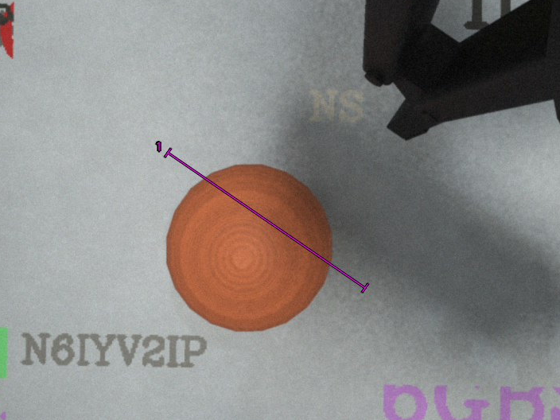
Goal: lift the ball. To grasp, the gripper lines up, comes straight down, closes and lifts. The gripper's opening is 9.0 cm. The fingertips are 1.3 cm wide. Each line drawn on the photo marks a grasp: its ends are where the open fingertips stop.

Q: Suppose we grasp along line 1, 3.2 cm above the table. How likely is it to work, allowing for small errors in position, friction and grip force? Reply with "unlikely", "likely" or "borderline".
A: likely
